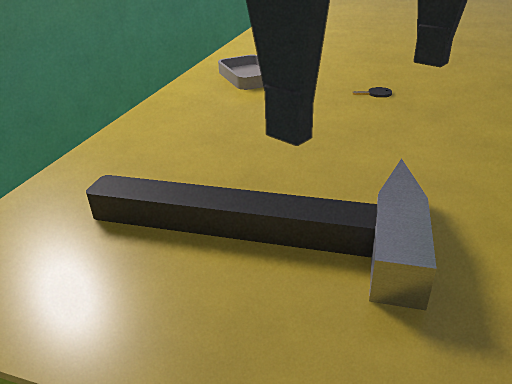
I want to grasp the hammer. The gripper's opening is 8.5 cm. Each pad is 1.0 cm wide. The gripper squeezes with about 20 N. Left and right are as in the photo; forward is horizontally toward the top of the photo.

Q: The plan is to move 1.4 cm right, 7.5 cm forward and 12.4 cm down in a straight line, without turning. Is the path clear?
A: No
